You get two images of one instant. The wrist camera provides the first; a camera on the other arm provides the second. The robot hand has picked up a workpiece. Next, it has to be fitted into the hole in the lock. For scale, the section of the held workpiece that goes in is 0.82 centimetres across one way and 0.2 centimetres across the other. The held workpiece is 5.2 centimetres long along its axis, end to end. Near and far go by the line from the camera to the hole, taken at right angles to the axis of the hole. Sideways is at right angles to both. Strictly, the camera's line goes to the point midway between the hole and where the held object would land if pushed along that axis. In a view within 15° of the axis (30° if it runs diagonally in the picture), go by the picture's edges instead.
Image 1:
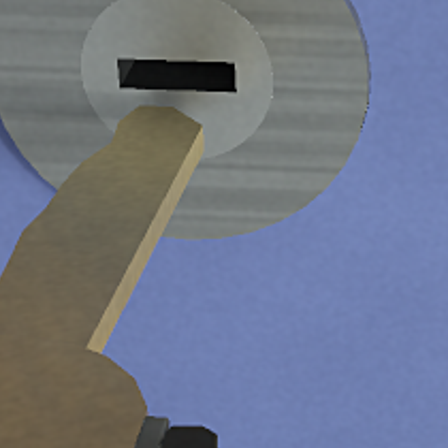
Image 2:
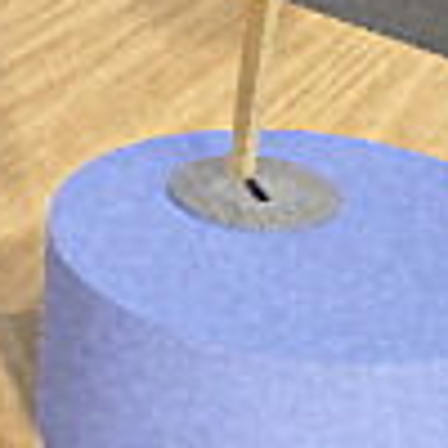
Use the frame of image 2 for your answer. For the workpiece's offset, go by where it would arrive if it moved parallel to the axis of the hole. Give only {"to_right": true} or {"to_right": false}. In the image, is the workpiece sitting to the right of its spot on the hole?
{"to_right": false}
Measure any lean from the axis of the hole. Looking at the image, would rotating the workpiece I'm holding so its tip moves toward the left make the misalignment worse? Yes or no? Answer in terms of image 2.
Yes
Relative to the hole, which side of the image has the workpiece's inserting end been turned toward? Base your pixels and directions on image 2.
Left
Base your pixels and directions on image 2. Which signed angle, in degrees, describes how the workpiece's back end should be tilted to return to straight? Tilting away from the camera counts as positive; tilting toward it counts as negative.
-2°
